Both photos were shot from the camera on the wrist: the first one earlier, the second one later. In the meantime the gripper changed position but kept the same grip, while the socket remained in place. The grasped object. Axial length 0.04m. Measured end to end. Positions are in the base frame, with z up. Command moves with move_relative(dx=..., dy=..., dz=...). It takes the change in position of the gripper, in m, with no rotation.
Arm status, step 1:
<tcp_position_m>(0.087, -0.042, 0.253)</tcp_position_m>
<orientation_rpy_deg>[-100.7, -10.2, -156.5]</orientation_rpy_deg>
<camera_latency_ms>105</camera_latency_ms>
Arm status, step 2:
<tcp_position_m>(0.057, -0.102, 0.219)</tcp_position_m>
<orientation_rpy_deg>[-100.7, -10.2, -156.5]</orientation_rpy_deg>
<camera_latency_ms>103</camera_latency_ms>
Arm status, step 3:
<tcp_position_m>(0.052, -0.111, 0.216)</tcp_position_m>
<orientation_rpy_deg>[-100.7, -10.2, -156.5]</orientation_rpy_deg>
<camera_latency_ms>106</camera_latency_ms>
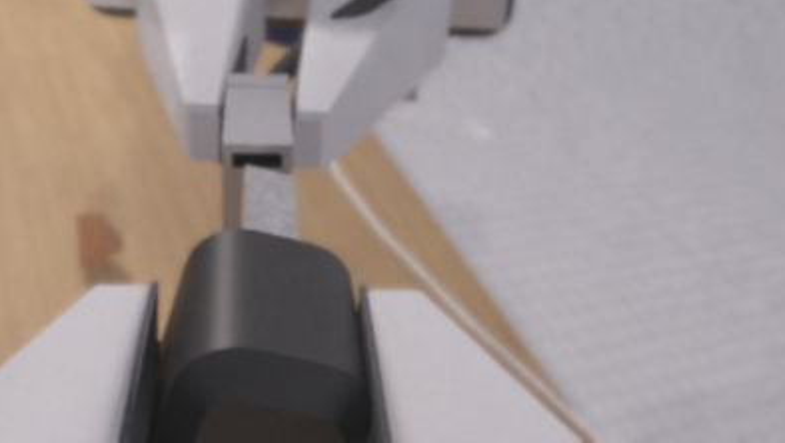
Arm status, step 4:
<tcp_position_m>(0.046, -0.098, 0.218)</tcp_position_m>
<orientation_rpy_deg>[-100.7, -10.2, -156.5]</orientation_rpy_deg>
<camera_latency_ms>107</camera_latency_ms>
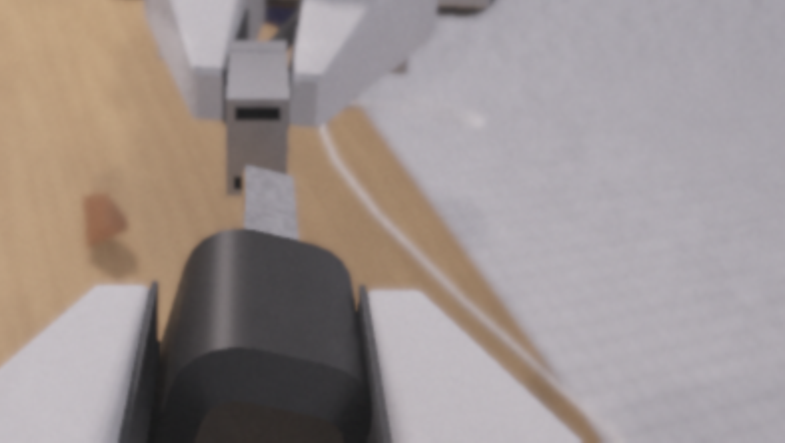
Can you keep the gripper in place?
move_relative(dx=0.000, dy=0.000, dz=0.000)
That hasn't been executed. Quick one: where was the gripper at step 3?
(0.052, -0.111, 0.216)
